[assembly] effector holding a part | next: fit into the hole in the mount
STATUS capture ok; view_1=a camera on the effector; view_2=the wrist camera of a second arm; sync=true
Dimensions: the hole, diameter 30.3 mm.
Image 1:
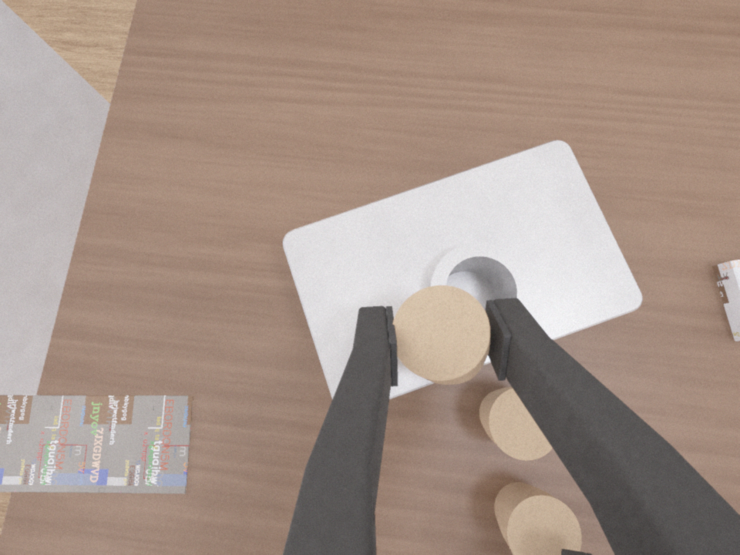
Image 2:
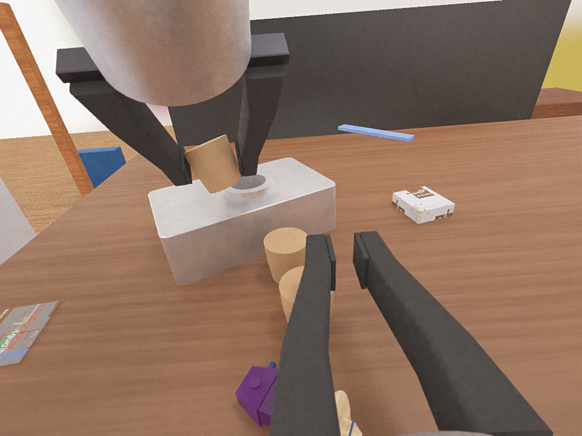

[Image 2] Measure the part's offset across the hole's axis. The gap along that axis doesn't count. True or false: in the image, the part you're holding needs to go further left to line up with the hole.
False
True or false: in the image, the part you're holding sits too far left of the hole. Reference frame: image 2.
True
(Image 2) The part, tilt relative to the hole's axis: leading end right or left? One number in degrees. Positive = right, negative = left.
16
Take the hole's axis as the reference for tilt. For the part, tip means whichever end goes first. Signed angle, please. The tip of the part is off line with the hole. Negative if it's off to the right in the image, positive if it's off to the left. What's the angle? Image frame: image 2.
-16°
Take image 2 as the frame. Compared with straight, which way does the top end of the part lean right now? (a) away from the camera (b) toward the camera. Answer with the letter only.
a
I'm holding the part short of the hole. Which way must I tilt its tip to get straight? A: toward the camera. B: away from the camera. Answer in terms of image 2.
B
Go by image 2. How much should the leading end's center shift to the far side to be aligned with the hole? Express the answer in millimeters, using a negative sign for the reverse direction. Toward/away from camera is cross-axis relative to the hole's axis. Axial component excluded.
24.3
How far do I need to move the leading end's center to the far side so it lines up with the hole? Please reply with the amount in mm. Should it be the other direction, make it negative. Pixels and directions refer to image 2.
24.3
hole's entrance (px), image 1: (481, 290)
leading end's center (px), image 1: (451, 351)
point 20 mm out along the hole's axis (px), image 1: (494, 282)
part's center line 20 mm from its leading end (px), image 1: (444, 339)
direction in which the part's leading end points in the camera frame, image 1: [0.31, 0.35, 0.88]
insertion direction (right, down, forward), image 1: [0.03, 0.19, 0.98]
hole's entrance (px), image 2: (247, 181)
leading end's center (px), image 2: (225, 185)
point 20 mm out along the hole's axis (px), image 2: (243, 157)
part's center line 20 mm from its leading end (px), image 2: (212, 159)
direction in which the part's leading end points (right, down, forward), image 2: [0.37, 0.85, 0.36]
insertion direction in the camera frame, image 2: [0.07, 0.85, 0.52]
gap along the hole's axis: 10.0 mm
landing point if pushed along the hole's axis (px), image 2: (228, 197)
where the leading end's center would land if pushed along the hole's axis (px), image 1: (447, 351)
